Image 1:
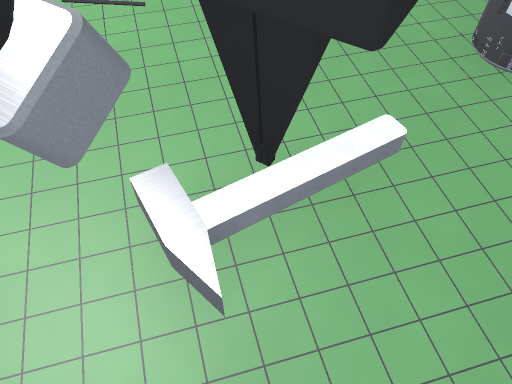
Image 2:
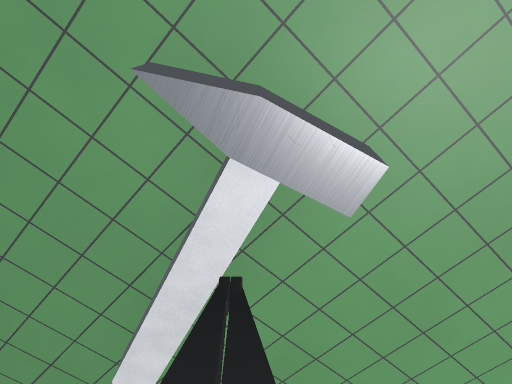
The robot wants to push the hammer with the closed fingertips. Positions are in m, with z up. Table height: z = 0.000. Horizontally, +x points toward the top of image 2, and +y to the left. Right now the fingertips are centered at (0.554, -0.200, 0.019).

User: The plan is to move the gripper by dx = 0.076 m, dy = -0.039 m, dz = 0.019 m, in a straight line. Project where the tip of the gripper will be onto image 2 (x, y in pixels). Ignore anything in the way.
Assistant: (355, 121)

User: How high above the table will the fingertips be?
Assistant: 0.038 m

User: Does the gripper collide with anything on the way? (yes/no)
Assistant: no

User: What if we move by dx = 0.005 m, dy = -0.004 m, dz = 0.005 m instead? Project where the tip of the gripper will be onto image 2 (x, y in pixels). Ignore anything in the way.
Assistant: (240, 282)

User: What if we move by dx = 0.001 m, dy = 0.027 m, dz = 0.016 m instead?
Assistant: (159, 309)

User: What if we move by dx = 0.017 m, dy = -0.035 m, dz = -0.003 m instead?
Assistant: (312, 246)

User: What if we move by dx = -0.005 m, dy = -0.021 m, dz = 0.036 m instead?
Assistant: (285, 363)

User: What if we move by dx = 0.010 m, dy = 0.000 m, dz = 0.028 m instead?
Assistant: (224, 314)
